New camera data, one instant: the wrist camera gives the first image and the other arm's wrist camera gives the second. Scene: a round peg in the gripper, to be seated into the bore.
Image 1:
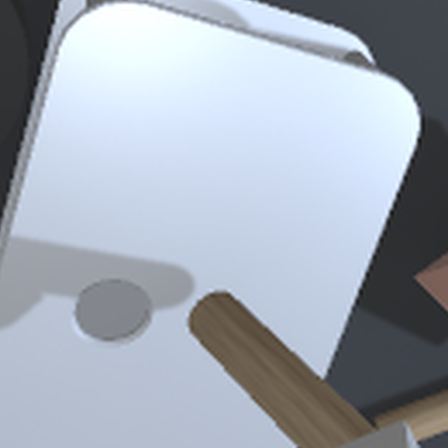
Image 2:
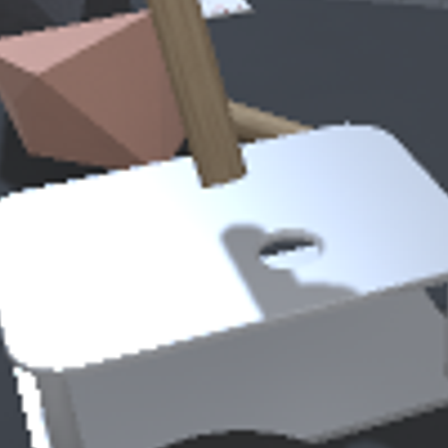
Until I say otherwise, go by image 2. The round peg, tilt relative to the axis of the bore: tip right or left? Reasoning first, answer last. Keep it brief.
Tip at [224, 179]
30 mm back along its center line: [175, 9]
If it were straight, that would be at [206, 16]
The difference has a component of 32.4 px left
At about 6.07 px/mm, that's 32.4 / 6.07 = 5.3 mm
Its tail end leans asin(5.3 / 30) = 10° that way, so its tip points right
Answer: right
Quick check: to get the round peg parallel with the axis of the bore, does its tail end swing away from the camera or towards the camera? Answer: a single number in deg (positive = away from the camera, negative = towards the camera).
-17
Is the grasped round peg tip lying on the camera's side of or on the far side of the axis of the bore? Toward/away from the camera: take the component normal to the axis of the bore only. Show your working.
Image 2: tip at [224, 179], bore at [289, 248]
Image 1: tip at [213, 315], bore at [112, 313]
Let g be the gap along the axis, d the offset away from image 2's camera, and s the offset to the right in image 2
s ≈ -10.5 mm
In image 2 it looks 13.0 mm out along the axis: 0.83 g + 0.55 d + 0.02 s = 13.0
In image 1 it looks 15.1 mm across the axis (right is positive): 0.84 d - 0.53 s = 15.1
Solving: g = 8.4 mm, d = 11.4 mm
Answer: far side
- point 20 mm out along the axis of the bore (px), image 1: [116, 386]
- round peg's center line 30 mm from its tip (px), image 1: [314, 416]
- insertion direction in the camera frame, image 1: [-0.35, -0.40, 0.85]
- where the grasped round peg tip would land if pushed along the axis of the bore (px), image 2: [228, 219]
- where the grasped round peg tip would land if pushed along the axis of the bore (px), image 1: [207, 289]
